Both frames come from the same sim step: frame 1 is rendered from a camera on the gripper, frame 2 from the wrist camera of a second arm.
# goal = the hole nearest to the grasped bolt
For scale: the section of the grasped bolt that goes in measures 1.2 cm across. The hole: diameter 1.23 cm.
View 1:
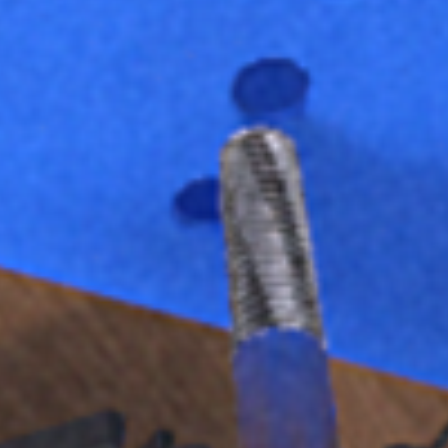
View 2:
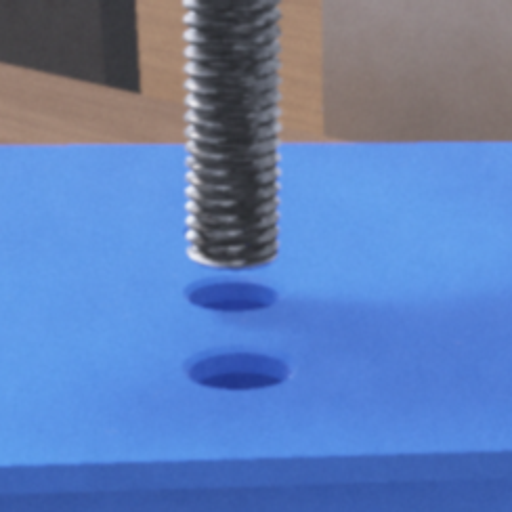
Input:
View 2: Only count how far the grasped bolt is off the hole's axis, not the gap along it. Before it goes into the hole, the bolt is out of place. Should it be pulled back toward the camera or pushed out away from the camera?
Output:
Pushed out
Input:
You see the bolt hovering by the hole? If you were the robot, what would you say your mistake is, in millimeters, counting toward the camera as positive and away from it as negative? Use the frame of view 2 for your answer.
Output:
+6 mm
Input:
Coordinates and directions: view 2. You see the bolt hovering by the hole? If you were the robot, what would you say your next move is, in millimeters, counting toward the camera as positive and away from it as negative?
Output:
-6 mm
